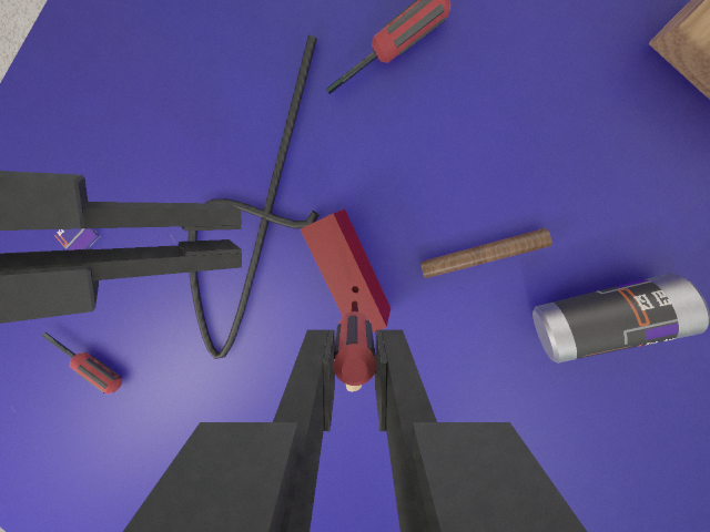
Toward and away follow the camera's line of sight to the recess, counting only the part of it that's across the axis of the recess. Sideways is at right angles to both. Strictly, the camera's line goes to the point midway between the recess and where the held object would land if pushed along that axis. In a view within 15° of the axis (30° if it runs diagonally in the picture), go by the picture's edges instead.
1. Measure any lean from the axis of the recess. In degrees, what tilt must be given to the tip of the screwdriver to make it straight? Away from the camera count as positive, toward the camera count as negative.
-8°
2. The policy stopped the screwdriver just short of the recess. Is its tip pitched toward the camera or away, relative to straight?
Its tip is pitched away from the camera.
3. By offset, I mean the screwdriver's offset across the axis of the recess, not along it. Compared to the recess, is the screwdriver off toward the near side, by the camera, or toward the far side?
Toward the far side, 3.3 mm.
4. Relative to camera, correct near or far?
Near
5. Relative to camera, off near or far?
Far
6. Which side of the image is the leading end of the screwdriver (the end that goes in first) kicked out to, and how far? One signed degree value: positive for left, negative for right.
8°
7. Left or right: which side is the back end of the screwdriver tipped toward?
Right
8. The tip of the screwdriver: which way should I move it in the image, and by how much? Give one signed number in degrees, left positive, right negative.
-8°
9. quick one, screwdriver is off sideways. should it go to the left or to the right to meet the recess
to the left
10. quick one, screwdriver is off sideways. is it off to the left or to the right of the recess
to the right
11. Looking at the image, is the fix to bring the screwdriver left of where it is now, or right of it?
The fix is to bring it left.
